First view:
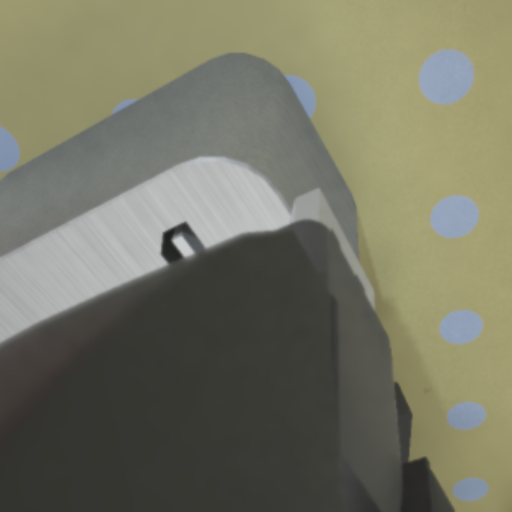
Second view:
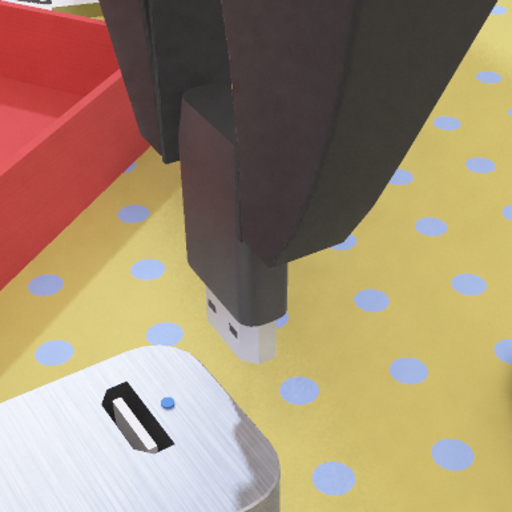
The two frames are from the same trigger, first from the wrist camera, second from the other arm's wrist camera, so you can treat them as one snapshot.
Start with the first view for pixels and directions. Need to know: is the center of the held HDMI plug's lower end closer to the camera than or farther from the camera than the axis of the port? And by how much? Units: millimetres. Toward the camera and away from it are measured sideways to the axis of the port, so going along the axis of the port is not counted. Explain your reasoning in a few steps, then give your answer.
The first view: tip at (328, 247), port at (202, 277)
The second view: tip at (237, 335), port at (133, 418)
Let g be the gap along the axis, d the offset away from the first view's camera, and s the offset to the right in the first view
s ≈ 13.9 mm
In the first view it looks -6.1 mm out along the axis: 0.58 g + 0.81 d - 0.1 s = -6.1
In the second view it looks 9.6 mm out along the axis: 0.69 g - 0.7 d - 0.19 s = 9.6
Solving: g = 6.9 mm, d = -10.7 mm
=> 10.7 mm closer
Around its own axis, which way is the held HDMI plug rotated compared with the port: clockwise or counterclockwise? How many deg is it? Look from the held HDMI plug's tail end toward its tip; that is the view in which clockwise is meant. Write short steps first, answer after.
Across its tip, its midline runs from (310, 255) to (347, 240)
Matched to the port, that would run from (310, 256) to (347, 239)
So it's rolled about 2° clockwise
=> 2 degrees clockwise
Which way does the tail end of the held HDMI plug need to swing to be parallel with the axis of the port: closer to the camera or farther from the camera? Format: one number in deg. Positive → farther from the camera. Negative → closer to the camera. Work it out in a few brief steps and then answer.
If it were straight, the held HDMI plug would be seen about 33° from end-on
It's seen about 33° from end-on
Its tail end leans 33 - 33 = 0°
=> 0
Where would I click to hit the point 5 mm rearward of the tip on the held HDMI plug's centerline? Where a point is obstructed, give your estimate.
(328, 274)
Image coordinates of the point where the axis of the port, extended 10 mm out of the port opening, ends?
(192, 328)
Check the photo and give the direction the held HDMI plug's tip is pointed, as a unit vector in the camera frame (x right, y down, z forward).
[0.00, -0.68, 0.73]
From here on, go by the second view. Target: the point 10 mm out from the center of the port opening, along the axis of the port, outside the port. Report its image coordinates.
(126, 367)
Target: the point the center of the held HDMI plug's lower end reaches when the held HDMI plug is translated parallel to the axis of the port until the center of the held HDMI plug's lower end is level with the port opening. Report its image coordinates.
(238, 370)
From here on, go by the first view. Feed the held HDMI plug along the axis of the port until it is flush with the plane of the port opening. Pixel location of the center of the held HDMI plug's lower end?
(329, 215)
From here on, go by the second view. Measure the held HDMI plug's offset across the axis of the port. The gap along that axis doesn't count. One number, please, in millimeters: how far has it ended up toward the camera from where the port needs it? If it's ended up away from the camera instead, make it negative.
-8.1 mm
